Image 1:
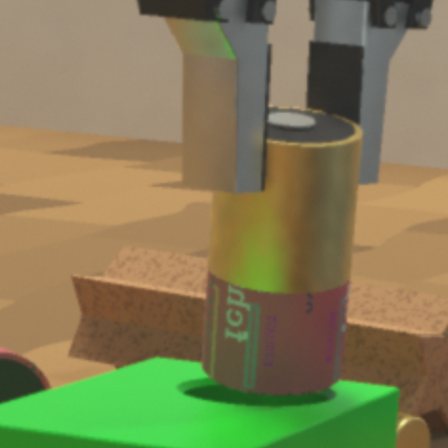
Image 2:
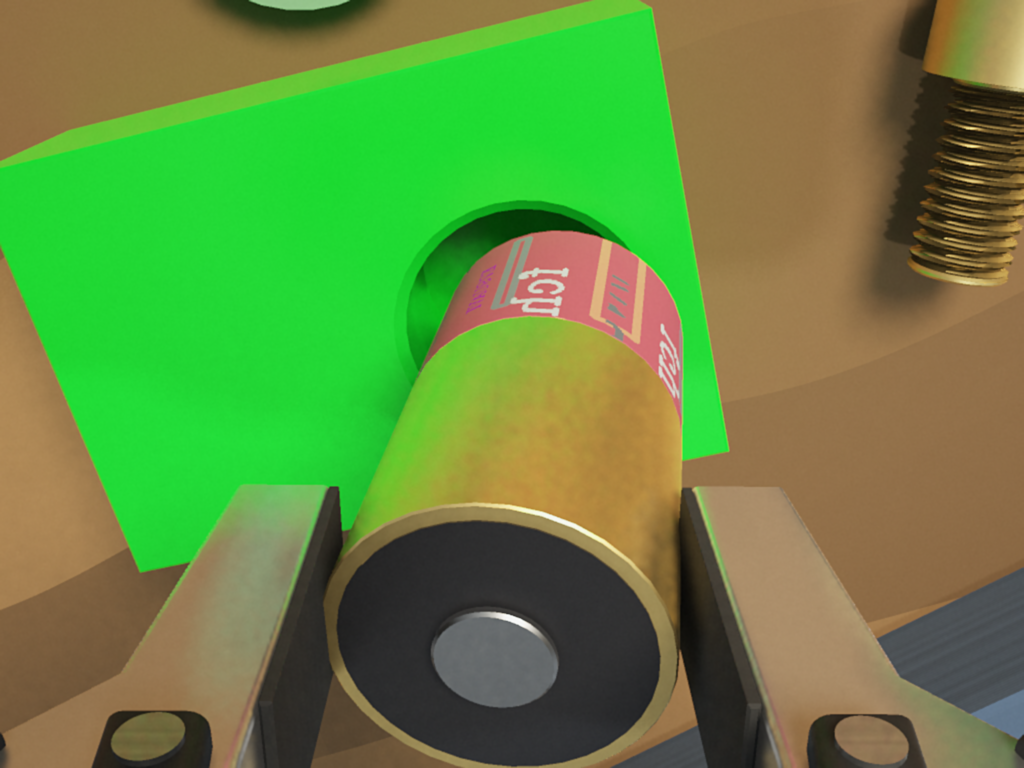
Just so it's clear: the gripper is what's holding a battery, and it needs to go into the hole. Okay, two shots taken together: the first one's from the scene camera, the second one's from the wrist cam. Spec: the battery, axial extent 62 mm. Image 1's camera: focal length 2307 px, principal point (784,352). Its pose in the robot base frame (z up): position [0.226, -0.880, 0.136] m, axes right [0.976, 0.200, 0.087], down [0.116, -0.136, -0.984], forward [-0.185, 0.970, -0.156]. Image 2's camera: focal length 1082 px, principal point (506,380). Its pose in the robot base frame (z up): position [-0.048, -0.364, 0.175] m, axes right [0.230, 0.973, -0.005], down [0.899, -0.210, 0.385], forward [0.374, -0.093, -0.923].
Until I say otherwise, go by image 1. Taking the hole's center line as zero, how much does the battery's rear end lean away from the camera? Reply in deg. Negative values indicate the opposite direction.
-11
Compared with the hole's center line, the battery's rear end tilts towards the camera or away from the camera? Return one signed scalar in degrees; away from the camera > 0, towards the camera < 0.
-11
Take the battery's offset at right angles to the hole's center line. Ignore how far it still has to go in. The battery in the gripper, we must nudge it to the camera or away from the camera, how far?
To the camera, 4.1 mm.
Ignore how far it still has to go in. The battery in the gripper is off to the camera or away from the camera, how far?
Away from the camera, 4.1 mm.
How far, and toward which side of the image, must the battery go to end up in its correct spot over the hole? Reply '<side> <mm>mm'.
left 3.3mm
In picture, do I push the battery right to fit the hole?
No
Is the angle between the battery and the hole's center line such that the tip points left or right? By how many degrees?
Left, 1 degree
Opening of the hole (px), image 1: (256,390)
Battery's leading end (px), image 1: (272,370)
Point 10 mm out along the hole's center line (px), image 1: (259,349)
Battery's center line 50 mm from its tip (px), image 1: (287,170)
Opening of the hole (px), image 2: (524,329)
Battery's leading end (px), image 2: (562,340)
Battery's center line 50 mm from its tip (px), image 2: (512,574)
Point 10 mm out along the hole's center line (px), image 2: (525,354)
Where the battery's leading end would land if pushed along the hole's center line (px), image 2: (561,330)
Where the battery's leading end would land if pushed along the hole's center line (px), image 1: (271,388)
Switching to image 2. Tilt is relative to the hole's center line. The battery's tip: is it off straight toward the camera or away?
Toward, by 7°.
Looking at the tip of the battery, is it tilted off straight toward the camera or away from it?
Toward
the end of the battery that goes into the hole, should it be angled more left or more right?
left
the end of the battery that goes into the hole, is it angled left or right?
right
